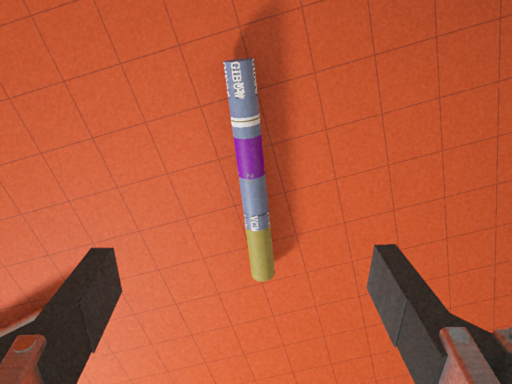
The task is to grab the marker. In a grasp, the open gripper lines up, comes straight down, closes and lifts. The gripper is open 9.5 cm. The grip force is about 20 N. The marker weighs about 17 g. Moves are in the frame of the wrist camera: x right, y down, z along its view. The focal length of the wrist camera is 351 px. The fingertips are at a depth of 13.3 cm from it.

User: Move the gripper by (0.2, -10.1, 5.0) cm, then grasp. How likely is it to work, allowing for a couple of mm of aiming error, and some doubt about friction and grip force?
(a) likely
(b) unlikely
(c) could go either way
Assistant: a

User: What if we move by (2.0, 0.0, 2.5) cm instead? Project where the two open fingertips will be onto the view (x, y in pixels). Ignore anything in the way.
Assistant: (186, 257) and (396, 254)
